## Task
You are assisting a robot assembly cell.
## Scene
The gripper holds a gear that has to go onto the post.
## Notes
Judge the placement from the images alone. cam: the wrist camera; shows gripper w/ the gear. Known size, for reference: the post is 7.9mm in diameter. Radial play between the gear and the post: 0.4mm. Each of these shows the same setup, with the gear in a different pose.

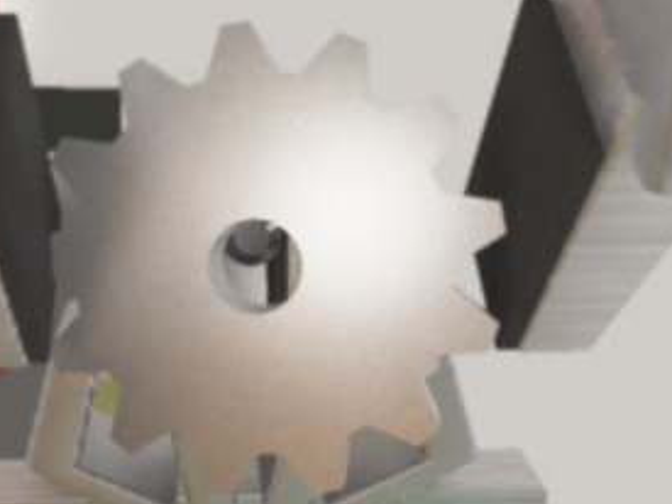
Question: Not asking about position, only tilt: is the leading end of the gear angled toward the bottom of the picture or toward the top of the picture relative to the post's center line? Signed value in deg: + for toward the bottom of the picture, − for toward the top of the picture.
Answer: 1.8
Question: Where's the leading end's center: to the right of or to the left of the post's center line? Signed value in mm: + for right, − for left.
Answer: 0.0
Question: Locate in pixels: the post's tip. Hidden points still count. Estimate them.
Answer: (251, 237)
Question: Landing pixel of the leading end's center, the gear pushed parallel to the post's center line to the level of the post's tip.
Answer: (251, 237)

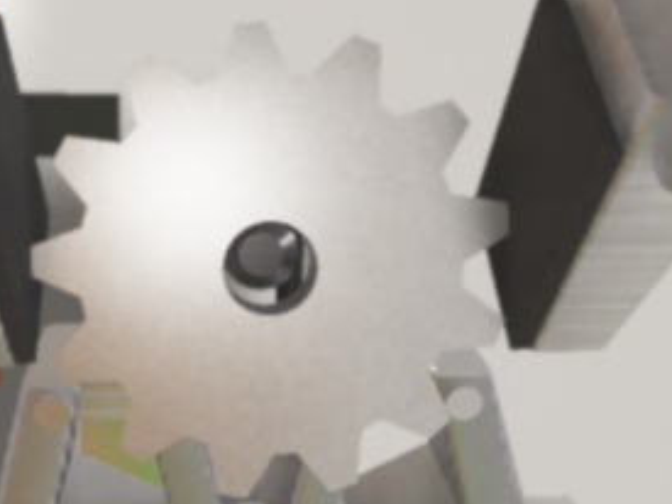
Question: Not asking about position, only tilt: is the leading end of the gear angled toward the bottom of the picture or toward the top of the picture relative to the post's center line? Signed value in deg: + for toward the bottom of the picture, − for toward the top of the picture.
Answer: 0.0
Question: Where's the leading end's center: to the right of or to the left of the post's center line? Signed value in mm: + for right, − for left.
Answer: 0.0
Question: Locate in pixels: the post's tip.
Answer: (261, 254)
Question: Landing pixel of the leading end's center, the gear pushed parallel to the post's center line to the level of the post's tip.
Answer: (261, 254)

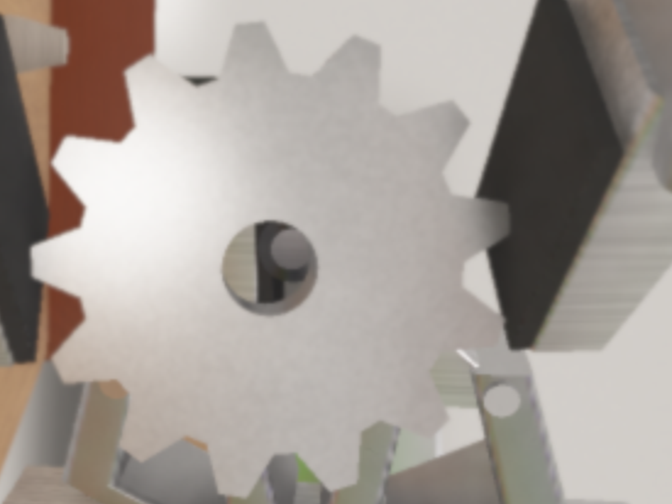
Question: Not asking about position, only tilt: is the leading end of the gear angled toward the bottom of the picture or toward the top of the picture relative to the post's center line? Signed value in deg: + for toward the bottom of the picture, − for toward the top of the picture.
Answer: 0.4
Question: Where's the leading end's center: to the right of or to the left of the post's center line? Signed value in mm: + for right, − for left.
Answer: -1.3
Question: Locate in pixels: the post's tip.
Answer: (291, 249)
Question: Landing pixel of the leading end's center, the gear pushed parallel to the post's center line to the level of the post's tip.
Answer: (279, 245)

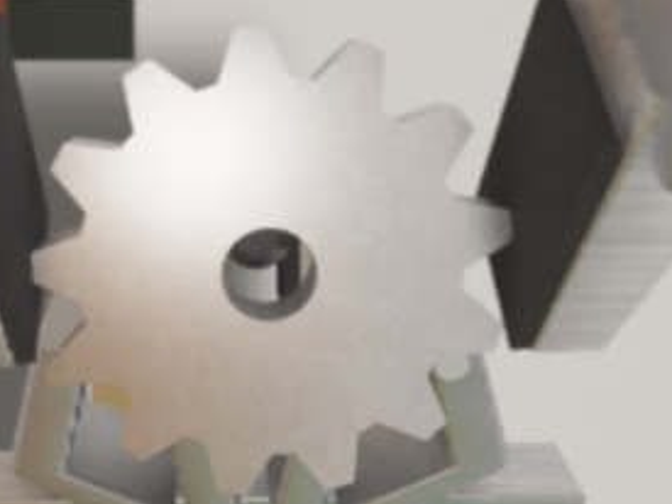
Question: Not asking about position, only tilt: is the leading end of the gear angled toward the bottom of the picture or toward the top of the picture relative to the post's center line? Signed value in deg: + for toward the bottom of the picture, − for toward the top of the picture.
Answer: 0.2
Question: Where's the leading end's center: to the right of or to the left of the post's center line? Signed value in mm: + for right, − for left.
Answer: 0.3
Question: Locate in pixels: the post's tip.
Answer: (257, 237)
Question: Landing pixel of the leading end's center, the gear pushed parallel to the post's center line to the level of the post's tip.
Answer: (260, 237)

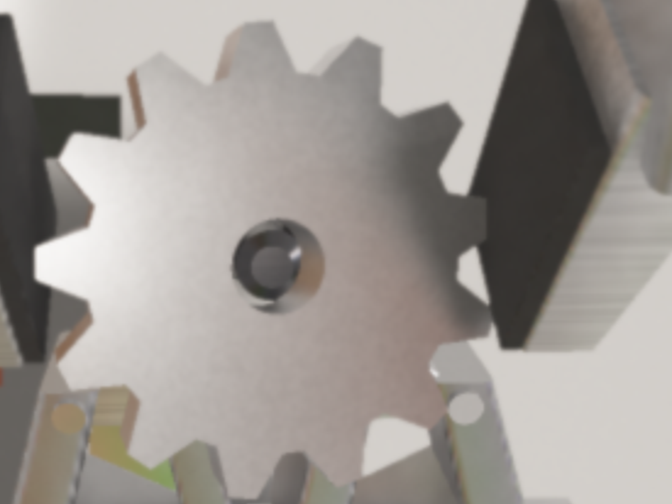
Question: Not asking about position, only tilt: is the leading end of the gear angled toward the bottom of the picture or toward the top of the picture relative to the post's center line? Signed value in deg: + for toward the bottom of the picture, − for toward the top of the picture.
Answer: 1.4
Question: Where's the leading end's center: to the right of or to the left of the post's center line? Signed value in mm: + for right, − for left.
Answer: -2.2
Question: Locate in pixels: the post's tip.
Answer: (272, 267)
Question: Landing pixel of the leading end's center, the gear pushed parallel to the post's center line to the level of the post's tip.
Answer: (252, 251)

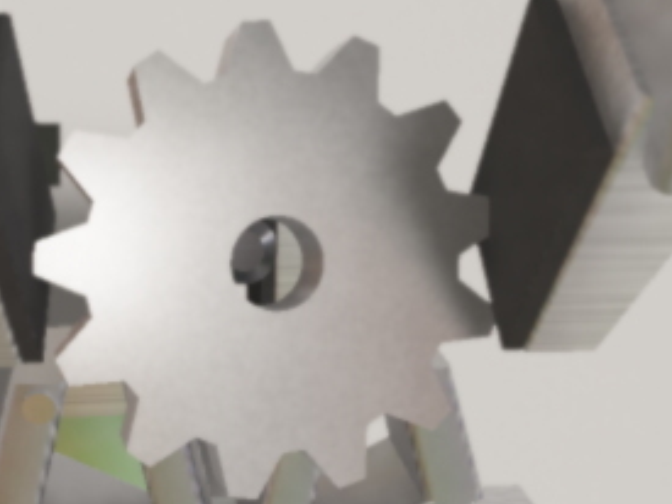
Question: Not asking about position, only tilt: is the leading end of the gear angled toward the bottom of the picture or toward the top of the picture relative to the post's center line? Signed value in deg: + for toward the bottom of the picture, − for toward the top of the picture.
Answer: 2.7
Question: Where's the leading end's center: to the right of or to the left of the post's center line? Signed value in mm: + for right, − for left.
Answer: 0.0
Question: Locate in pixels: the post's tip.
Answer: (243, 251)
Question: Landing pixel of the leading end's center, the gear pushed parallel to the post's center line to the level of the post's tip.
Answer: (243, 253)

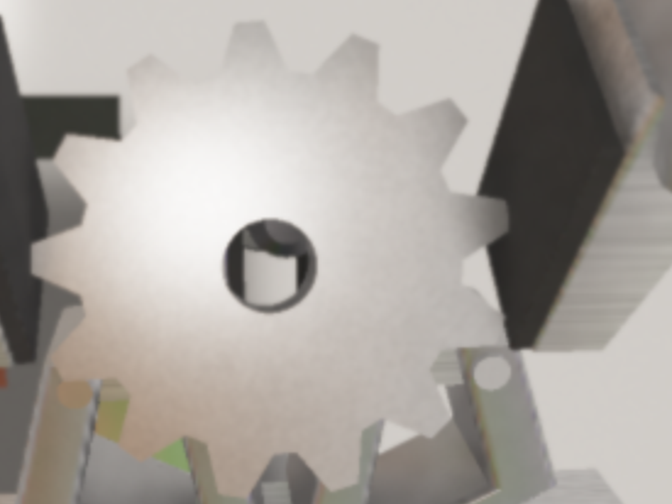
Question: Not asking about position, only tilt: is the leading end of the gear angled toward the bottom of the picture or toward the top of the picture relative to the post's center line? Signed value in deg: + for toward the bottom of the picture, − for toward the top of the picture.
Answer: 2.1
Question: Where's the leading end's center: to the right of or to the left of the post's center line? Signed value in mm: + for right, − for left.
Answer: -2.6
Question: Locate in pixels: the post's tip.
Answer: (287, 221)
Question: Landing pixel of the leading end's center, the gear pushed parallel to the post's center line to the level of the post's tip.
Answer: (261, 256)

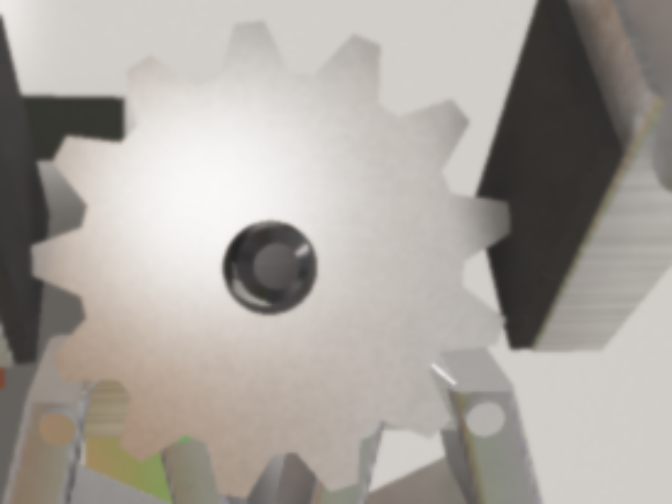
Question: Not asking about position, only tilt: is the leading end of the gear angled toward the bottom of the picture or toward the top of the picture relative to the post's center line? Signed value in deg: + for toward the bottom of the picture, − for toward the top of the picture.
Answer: 0.3
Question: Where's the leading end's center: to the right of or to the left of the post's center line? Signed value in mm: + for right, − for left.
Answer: -1.2
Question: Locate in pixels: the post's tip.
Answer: (276, 266)
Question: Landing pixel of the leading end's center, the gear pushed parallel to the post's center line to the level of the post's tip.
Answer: (264, 258)
